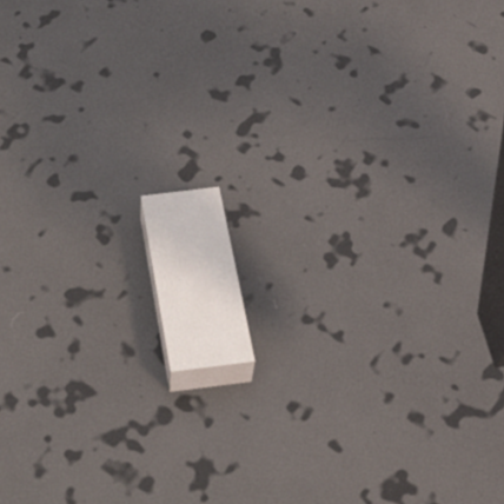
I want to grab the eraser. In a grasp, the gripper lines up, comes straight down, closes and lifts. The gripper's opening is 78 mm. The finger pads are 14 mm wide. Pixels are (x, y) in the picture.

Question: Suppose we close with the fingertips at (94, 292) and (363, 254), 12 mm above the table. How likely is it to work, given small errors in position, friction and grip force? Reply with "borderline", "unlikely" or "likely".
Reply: borderline
